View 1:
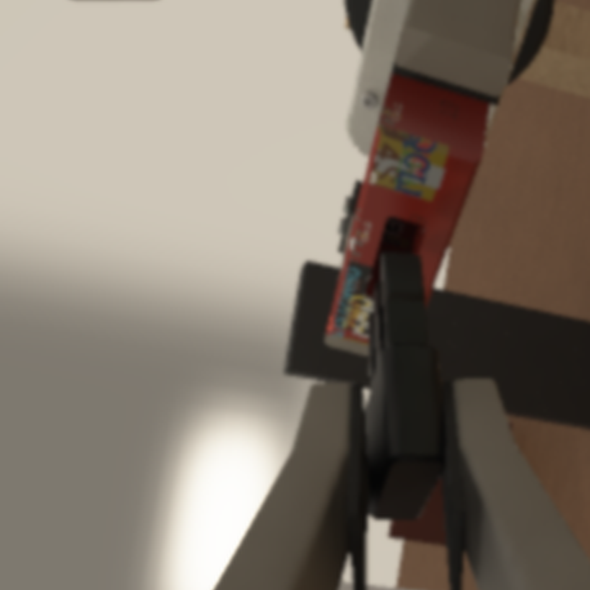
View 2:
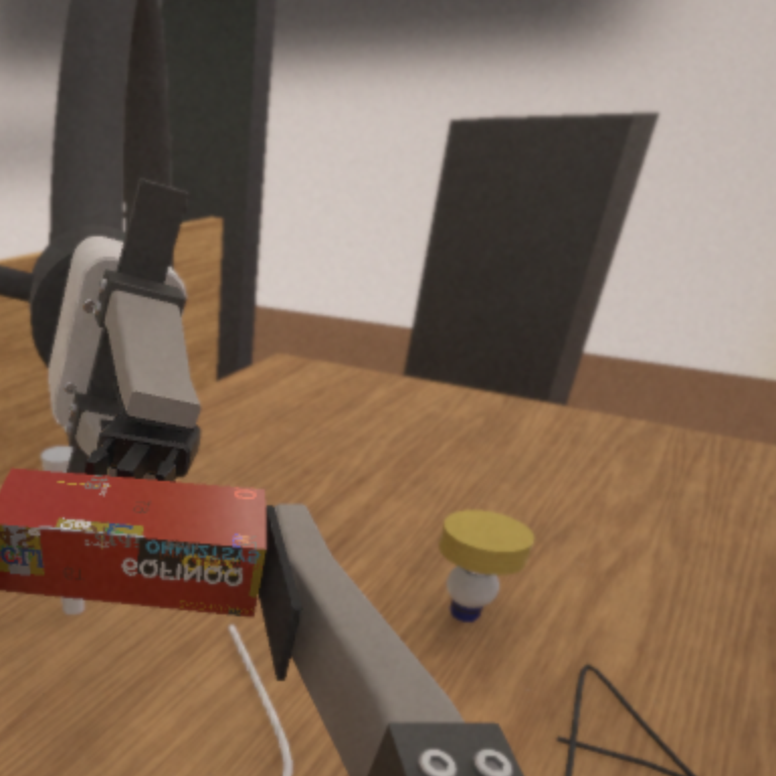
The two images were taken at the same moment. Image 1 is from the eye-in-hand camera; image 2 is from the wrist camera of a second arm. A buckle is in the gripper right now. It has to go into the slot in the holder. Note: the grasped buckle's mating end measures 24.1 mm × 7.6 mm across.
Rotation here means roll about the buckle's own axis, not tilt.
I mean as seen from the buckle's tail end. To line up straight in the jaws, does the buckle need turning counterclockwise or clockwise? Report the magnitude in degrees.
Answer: Counterclockwise, 10°

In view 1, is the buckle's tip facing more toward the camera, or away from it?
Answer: Away

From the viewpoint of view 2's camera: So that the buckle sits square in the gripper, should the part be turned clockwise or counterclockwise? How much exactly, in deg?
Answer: Clockwise, 10°

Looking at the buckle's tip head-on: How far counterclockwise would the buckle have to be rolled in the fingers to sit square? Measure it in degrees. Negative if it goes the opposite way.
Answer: -10

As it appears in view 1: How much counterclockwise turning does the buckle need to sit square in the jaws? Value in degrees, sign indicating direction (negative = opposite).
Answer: +10
